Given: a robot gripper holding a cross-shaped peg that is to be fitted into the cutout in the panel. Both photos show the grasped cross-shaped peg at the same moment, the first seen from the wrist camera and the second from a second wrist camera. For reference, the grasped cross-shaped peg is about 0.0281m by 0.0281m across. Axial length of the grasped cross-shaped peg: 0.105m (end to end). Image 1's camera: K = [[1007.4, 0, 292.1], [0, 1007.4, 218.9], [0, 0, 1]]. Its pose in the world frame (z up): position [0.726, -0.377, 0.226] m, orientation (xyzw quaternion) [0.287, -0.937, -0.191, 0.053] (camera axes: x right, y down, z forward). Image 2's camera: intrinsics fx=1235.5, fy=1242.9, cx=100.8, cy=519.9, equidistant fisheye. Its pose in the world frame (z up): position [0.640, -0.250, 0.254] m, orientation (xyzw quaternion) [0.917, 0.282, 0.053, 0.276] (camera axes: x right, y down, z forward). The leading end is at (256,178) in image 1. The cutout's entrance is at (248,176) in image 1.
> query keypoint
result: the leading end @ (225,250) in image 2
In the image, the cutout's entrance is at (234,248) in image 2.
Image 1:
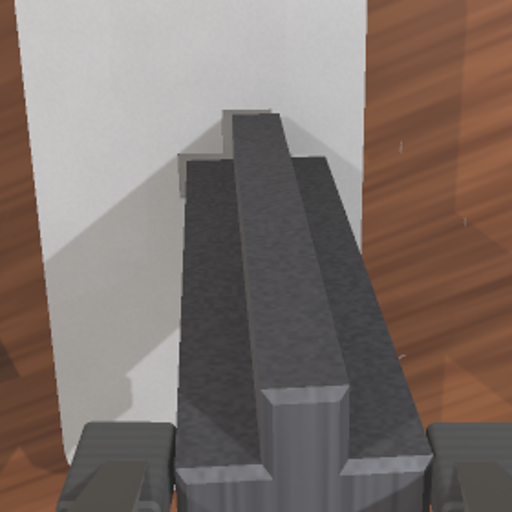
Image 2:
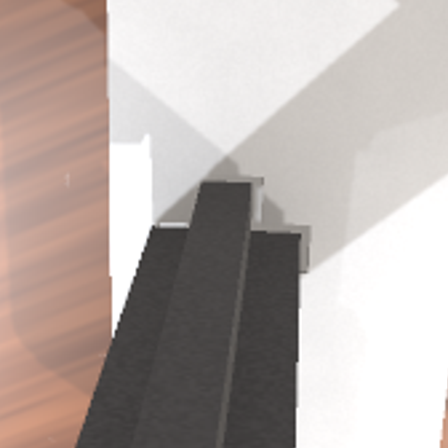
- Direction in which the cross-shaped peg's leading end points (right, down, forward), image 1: [-0.08, -0.37, 0.92]
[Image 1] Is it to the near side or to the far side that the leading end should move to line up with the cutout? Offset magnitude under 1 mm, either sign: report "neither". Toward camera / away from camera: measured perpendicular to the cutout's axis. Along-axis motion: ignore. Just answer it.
neither
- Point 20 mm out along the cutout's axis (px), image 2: (239,286)
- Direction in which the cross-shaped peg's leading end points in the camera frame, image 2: [0.15, -0.54, 0.83]
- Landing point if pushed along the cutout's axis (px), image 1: (256,175)
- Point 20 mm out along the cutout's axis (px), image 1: (242,213)
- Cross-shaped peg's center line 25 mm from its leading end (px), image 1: (263,224)
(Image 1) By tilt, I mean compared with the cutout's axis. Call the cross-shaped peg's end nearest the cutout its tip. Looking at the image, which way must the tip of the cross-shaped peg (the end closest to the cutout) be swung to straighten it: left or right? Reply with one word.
right
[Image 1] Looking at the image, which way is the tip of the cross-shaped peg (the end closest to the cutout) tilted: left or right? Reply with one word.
left
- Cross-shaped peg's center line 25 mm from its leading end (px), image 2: (216,301)
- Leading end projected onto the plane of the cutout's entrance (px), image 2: (225,247)
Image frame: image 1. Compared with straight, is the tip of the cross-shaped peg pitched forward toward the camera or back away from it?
The tip is pitched back away from the camera.
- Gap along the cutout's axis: 1.4 mm
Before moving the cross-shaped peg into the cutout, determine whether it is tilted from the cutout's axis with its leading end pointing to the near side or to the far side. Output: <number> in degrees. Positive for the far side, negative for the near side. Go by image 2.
0
